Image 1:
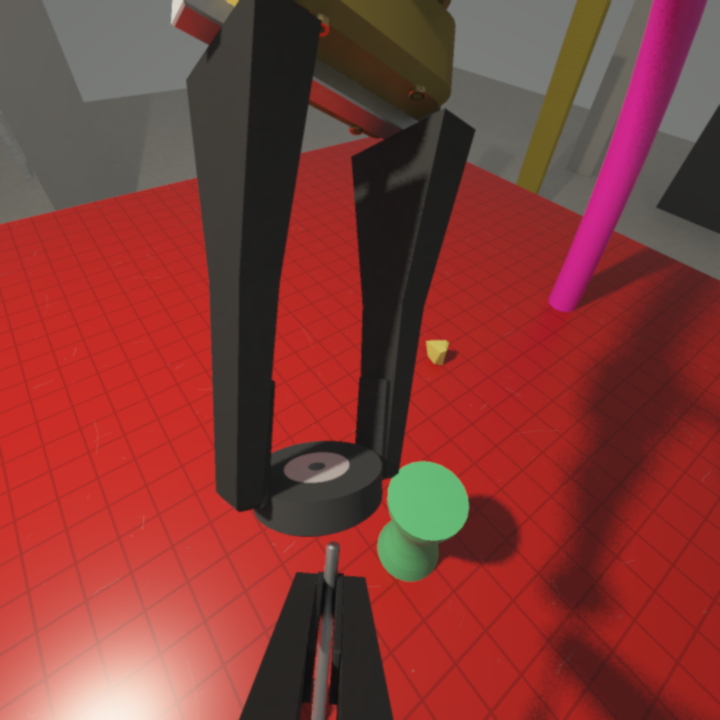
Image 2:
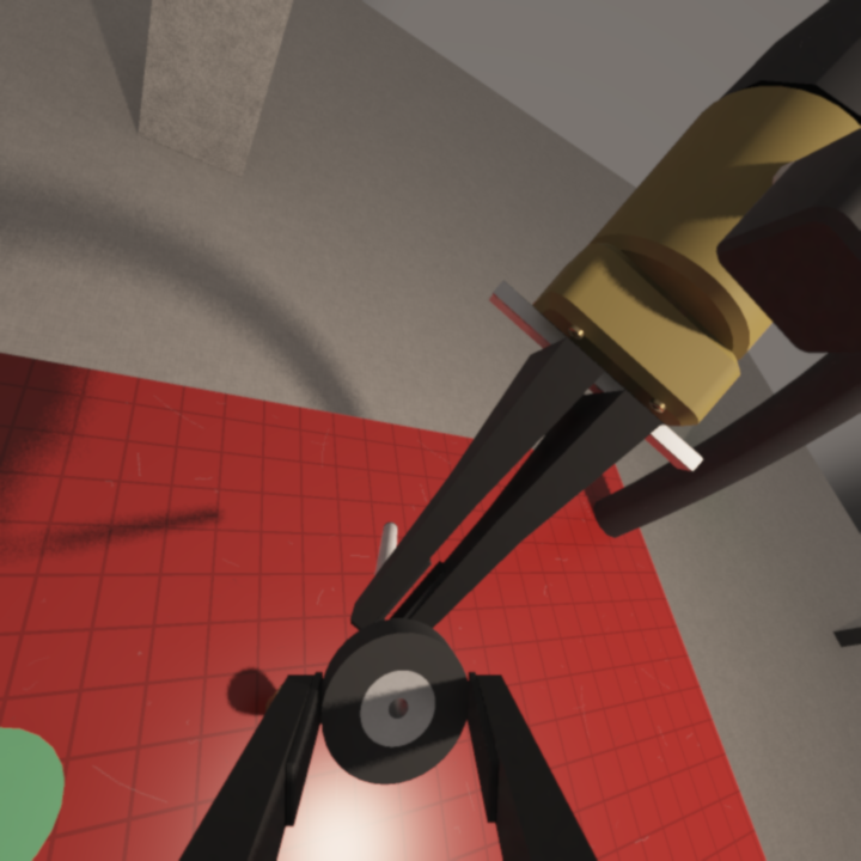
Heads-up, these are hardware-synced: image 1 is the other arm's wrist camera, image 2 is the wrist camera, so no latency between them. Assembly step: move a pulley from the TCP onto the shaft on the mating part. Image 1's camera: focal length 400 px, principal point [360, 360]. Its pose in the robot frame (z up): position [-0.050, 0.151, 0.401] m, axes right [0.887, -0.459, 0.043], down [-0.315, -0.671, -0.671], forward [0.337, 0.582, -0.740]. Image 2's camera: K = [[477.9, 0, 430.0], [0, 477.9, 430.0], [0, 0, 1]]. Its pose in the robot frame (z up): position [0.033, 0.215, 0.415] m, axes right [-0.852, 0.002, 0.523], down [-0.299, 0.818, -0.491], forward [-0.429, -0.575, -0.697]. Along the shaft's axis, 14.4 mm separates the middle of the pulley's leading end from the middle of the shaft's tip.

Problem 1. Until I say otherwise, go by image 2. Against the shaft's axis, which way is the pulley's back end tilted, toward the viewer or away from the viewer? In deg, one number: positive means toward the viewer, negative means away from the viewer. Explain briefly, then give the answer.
Leading end at [391, 687]
10 mm back along its center line: [398, 708]
If it were straight, that would be at [390, 709]
The difference has a component of 1.3 px toward the viewer
At about 3.95 px/mm, that's 1.3 / 3.95 = 0.3 mm
Its back end leans asin(0.3 / 10) = 2° that way, so its leading end points away from the viewer
Answer: +2
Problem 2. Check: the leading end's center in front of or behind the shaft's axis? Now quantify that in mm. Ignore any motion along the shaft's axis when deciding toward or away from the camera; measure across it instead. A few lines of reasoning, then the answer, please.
Image 2: leading end at [391, 687], shaft at [375, 653]
Image 1: leading end at [319, 498], shaft at [333, 543]
Let g be the gap along the axis, d the offset away from image 2's camera, and s the offset to the right in image 2
s ≈ 5.5 mm
In image 2 it looks 7.8 mm out along the axis: 0.45 g + 0.89 d - 0.03 s = 7.8
In image 1 it looks 11.9 mm out along the axis: 0.88 g + 0.38 d - 0.28 s = 11.9
Solving: g = 14.6 mm, d = 1.6 mm
Answer: 1.6 mm behind
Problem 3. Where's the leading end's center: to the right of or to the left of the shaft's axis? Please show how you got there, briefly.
Leading end at [391, 687], shaft at [375, 653]
Gap along the axis ≈ 14.4 mm
Pushed straight on, it lands at [392, 660]
Its miss has a component of 18.2 px to the right
Scale that way ≈ 3.33 px/mm
Offset = 18.2 / 3.33 = 5.5 mm
Answer: right
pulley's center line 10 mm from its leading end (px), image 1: [316, 467]
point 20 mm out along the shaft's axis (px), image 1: [339, 479]
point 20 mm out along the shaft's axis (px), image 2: [370, 691]
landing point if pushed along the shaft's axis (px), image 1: [315, 545]
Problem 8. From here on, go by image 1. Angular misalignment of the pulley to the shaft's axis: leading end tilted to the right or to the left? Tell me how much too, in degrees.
8 deg right
